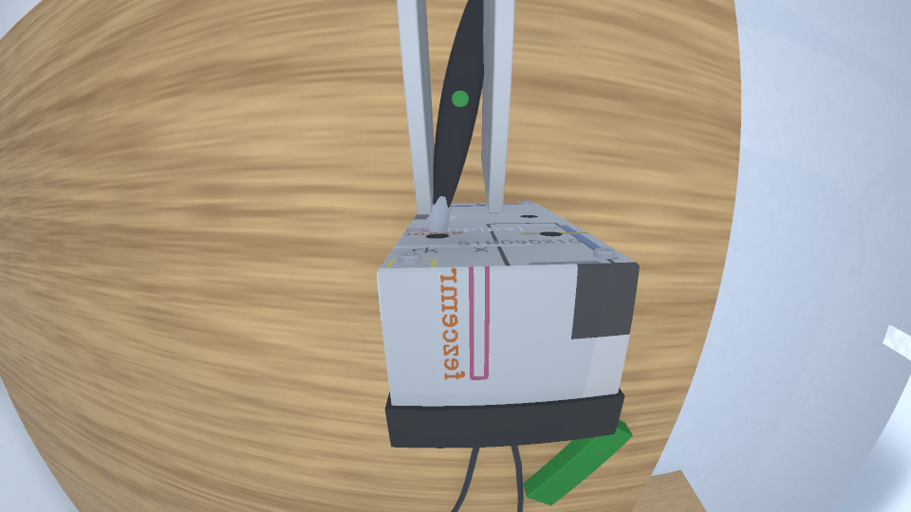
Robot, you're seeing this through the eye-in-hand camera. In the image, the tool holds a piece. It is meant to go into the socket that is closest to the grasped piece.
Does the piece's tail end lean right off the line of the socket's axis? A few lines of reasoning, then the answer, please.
Leading end at [437, 229]
50 mm back along its center line: [472, 33]
If it were straight, that would be at [432, 36]
The difference has a component of 39.6 px right
At about 4.11 px/mm, that's 39.6 / 4.11 = 9.6 mm
Its tail end leans asin(9.6 / 50) = 11° that way, so its leading end points left
Answer: Yes
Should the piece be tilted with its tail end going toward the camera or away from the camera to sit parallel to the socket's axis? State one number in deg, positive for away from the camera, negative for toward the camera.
+7
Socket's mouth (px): [437, 236]
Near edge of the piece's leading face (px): [437, 232]
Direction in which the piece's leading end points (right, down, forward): [-0.17, 0.92, 0.35]
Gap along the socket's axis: 1.4 mm
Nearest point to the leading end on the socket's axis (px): [437, 230]
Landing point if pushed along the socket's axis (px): [437, 234]
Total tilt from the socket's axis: 13°
